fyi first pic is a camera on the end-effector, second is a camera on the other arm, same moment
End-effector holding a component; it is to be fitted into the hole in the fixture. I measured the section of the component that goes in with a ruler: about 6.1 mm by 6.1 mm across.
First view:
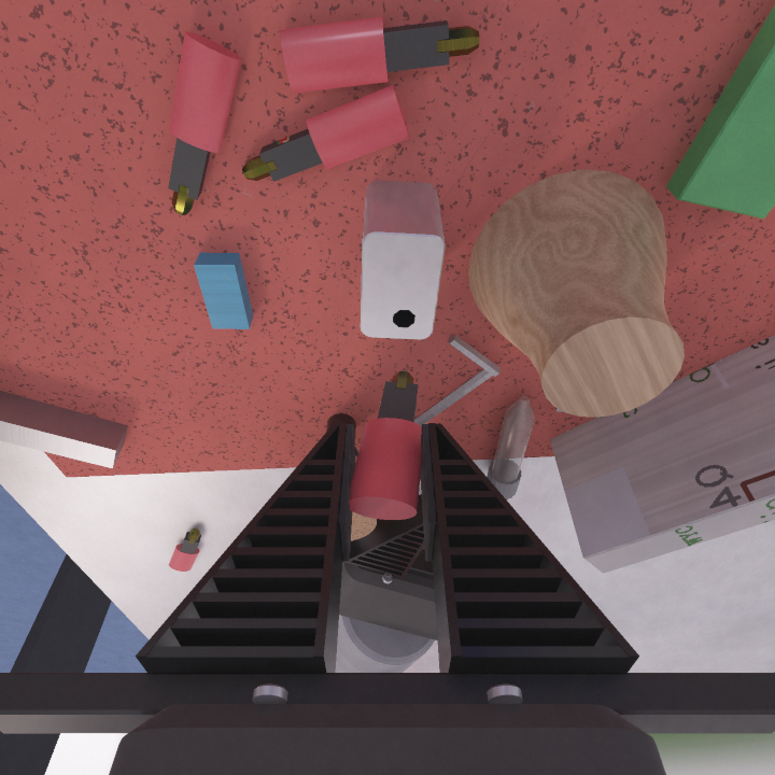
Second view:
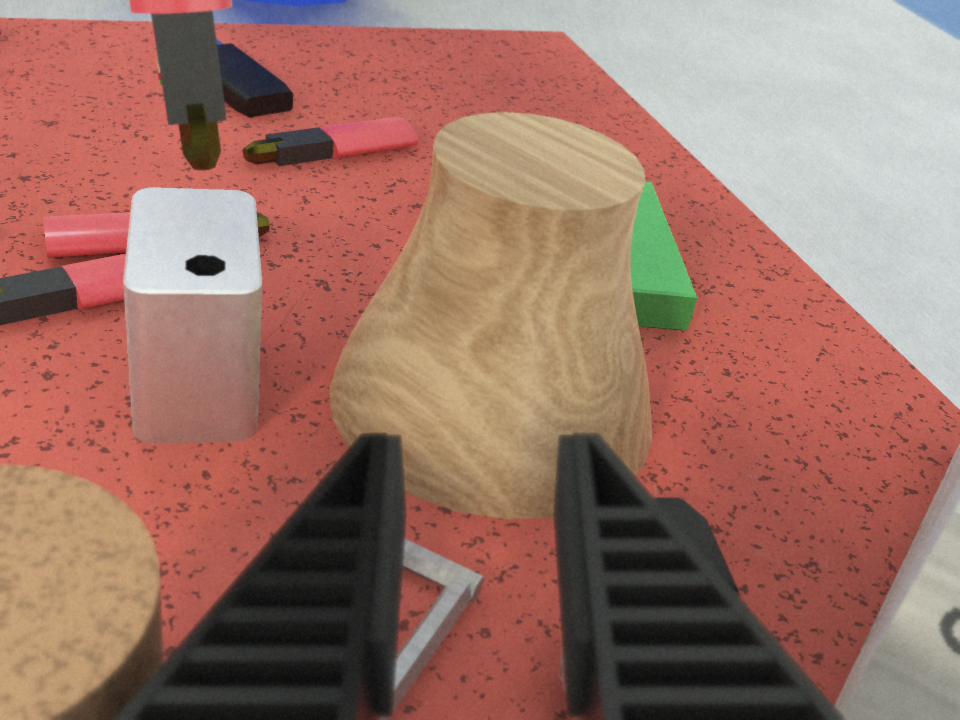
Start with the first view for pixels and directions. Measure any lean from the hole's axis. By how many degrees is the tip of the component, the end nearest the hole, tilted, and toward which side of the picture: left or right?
6° to the right

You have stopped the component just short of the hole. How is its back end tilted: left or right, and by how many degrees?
Left, 6°

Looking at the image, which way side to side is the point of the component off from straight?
Right

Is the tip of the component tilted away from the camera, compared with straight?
Yes

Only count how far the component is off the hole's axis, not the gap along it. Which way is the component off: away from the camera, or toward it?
away
